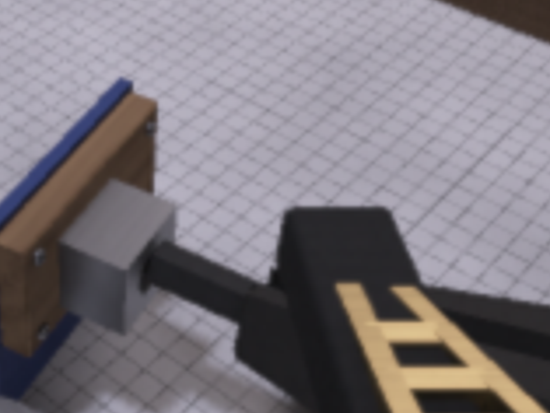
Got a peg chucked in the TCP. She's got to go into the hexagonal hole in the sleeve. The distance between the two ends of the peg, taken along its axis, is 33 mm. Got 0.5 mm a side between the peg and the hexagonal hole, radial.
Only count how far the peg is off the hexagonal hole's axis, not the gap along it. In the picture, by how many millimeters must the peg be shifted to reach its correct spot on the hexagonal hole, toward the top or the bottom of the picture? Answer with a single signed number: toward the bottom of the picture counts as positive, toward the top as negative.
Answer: +3 mm
